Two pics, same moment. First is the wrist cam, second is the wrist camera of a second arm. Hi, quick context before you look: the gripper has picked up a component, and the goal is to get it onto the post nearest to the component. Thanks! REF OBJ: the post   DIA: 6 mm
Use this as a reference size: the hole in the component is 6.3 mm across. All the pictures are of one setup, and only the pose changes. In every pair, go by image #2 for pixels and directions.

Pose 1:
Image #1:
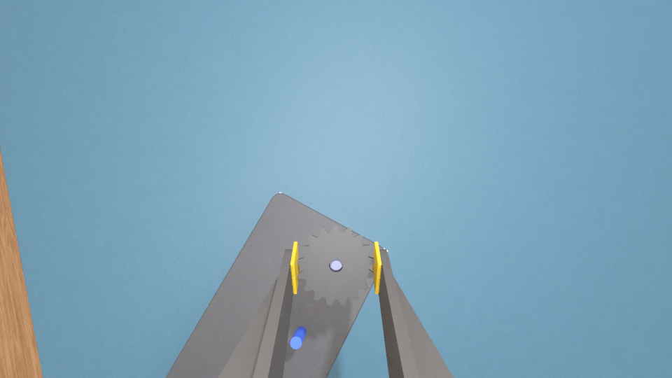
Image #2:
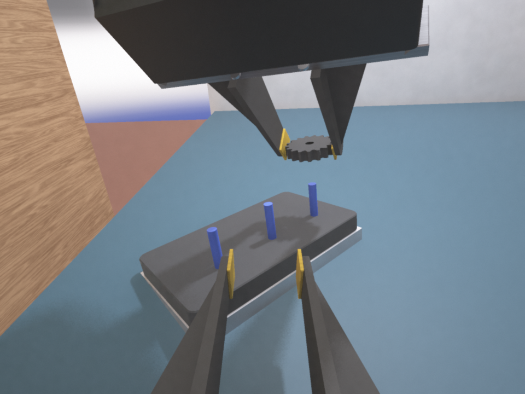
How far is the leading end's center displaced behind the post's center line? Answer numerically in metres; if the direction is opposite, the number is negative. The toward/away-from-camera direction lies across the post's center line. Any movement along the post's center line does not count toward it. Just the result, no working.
0.0019

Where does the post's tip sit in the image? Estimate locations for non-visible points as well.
(312, 183)

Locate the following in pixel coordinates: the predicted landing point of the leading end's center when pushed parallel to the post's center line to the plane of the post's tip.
(312, 182)

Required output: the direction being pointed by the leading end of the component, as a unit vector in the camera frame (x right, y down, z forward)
[0.16, 0.87, 0.46]

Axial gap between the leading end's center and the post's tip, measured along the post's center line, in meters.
0.0232 m

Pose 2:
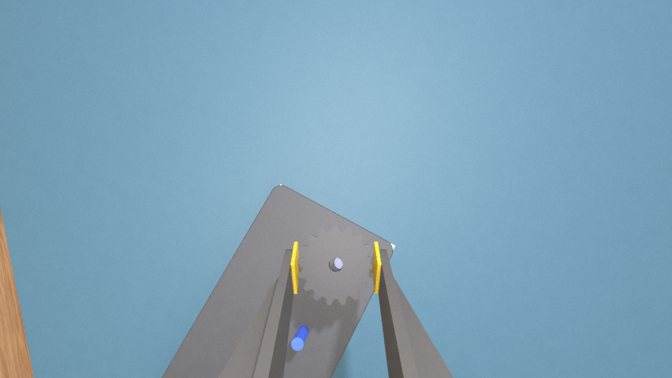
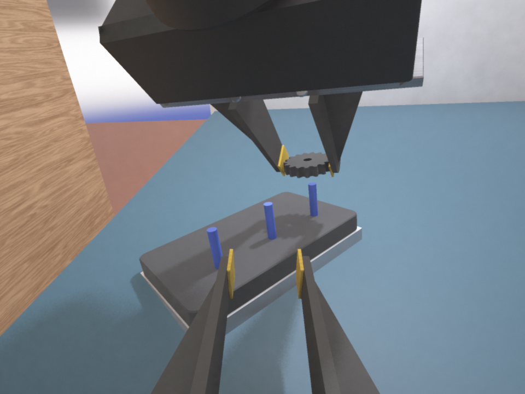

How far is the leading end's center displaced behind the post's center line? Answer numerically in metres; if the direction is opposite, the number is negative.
0.0005

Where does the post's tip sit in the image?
(312, 183)

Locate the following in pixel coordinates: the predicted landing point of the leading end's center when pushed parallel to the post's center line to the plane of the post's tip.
(309, 183)

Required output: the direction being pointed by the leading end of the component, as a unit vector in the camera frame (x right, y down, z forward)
[0.15, 0.90, 0.41]

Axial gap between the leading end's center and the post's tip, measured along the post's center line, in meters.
0.0114 m

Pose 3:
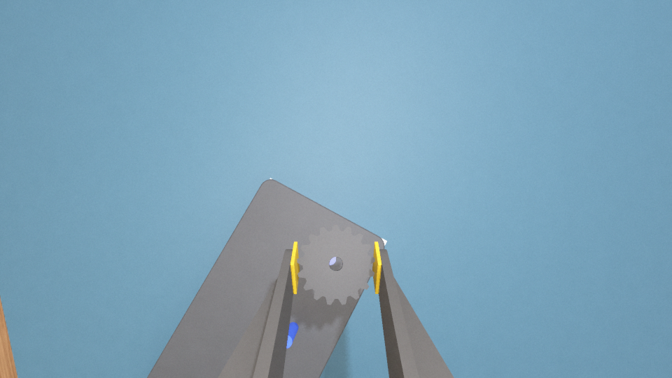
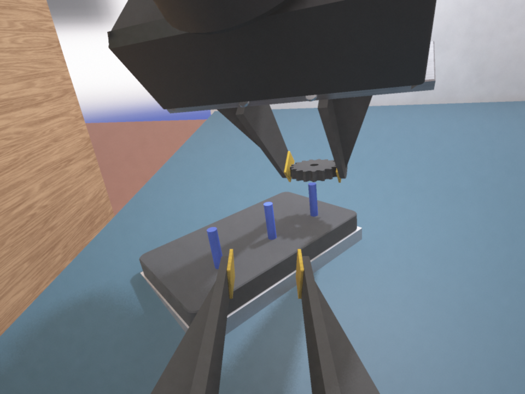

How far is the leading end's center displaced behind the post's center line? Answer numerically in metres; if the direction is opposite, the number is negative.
-0.0025

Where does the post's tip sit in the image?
(312, 183)

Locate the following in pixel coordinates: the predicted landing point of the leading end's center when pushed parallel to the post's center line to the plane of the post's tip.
(315, 184)

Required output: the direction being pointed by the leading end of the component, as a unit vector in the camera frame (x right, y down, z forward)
[0.11, 0.93, 0.34]

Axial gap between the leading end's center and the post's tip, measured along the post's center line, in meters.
0.0078 m

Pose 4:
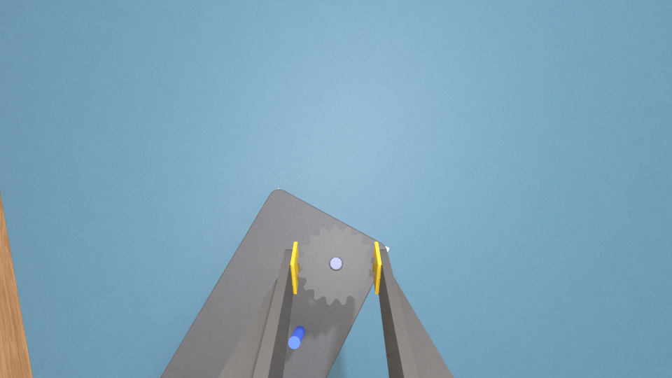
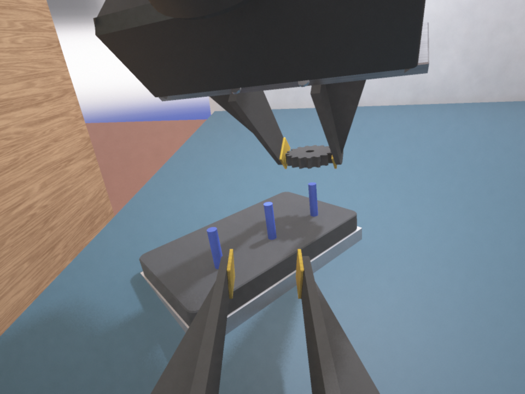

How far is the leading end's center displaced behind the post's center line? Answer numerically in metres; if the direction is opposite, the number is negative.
0.0000

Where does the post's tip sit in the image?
(312, 183)

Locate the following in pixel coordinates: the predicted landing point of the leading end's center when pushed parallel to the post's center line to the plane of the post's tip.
(312, 183)

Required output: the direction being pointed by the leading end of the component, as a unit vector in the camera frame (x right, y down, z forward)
[0.12, 0.92, 0.38]

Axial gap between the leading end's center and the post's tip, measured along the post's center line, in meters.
0.0176 m

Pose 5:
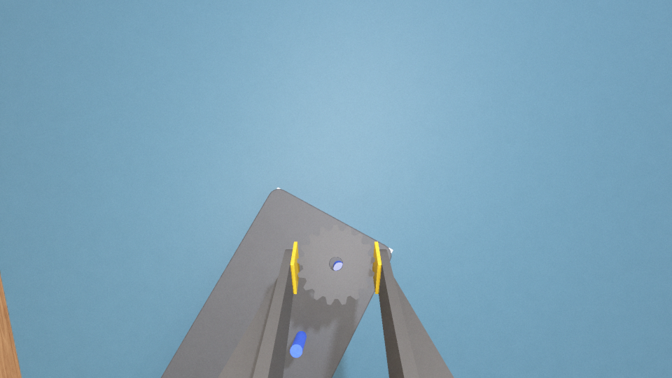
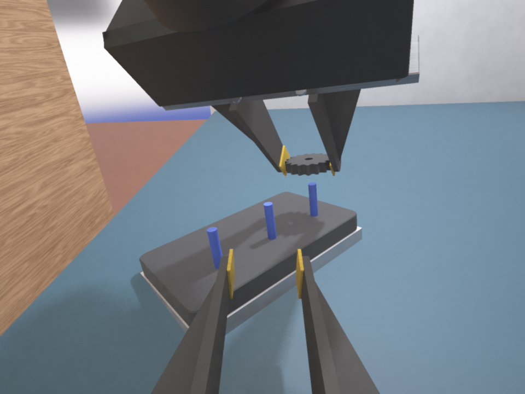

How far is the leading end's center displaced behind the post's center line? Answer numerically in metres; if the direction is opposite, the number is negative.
0.0032

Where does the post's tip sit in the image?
(312, 183)

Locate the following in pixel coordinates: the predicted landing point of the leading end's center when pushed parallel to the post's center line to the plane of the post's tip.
(310, 182)

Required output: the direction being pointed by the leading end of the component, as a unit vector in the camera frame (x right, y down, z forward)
[0.12, 0.93, 0.35]

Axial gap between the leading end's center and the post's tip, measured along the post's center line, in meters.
0.0110 m
